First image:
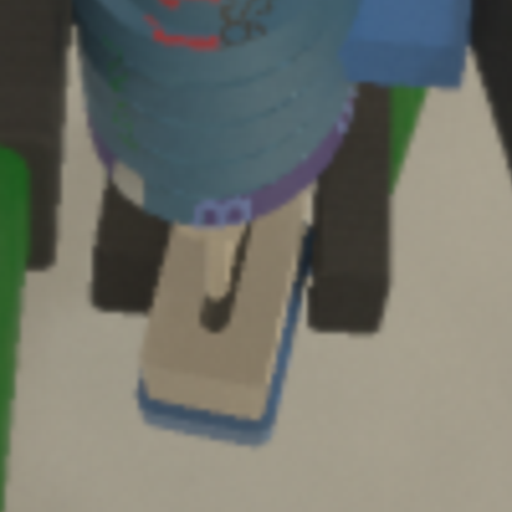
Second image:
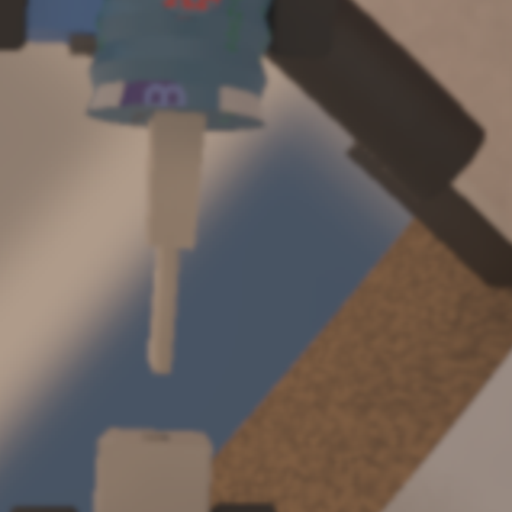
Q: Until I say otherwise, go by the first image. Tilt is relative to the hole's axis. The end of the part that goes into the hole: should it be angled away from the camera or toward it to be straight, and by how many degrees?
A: Away from the camera, 8°
